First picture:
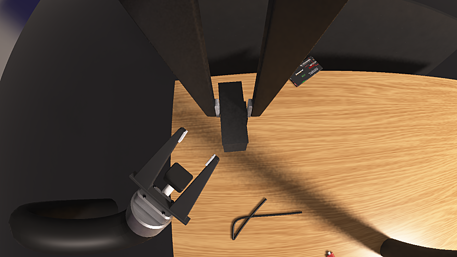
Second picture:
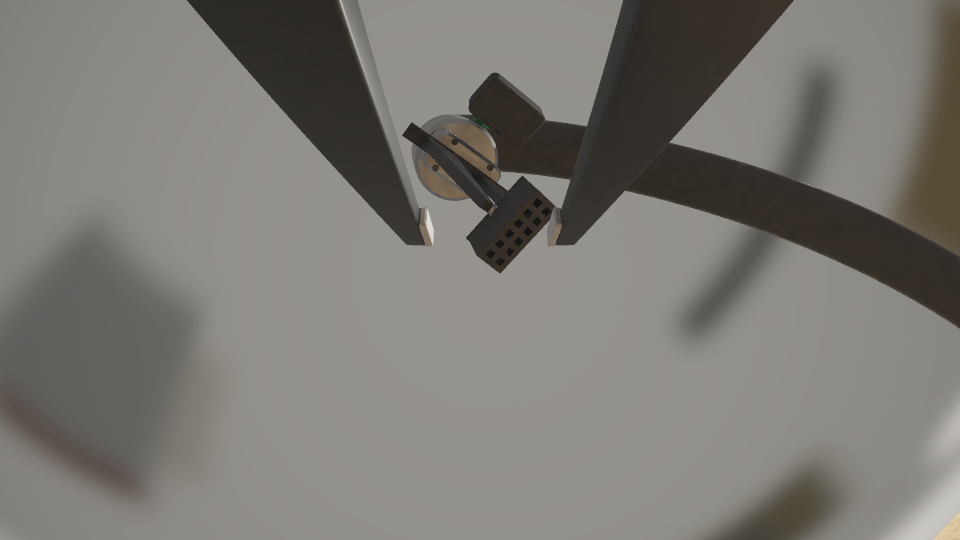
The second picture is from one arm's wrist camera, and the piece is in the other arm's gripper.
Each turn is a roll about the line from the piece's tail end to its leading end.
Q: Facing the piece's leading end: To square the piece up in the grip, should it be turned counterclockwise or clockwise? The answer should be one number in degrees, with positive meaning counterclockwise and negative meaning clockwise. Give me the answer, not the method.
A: 5

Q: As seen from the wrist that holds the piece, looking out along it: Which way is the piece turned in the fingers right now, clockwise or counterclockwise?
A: Counterclockwise

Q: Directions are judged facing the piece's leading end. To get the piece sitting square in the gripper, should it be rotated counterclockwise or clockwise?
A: Counterclockwise
